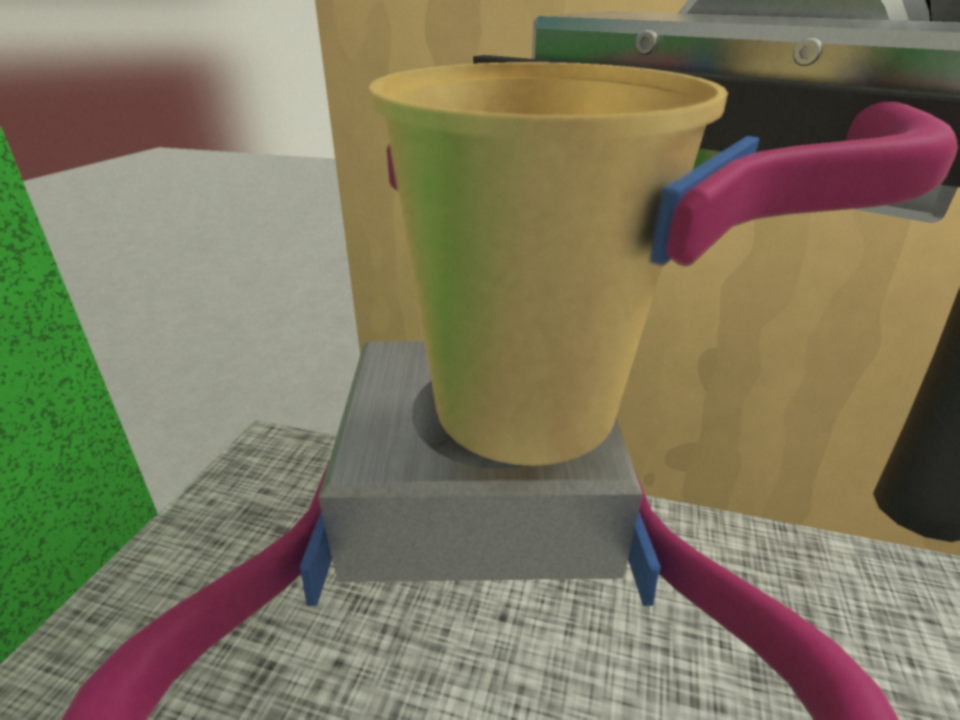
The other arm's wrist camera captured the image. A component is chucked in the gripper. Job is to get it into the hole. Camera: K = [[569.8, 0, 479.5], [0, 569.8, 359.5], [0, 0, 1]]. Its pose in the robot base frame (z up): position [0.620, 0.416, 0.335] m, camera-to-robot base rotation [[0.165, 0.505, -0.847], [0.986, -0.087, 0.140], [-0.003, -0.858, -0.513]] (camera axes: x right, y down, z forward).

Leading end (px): (525, 402)
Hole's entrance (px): (495, 409)
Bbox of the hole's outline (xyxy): [411, 362, 579, 468]
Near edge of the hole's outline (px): (491, 468)
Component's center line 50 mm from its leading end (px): (542, 101)
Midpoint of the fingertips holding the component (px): (514, 195)
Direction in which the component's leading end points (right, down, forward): [0.00, 0.83, 0.55]
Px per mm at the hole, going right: 4.9
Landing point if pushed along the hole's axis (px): (522, 444)

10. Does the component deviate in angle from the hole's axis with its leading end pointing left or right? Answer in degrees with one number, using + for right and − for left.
0

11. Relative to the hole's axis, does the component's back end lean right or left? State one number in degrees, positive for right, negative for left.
0

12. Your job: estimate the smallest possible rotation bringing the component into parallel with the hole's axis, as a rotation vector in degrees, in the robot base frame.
[0, 0, 0]

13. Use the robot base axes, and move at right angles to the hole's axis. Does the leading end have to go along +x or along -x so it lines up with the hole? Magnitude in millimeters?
-x, 11 mm

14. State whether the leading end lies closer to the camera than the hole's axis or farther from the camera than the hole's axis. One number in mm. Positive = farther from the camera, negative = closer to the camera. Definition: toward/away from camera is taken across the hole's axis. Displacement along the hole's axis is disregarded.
-10

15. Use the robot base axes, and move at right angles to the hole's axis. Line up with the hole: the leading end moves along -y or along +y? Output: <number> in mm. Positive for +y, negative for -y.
-3

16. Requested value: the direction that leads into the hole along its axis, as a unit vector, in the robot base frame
[-0.05, 0.00, -1.00]
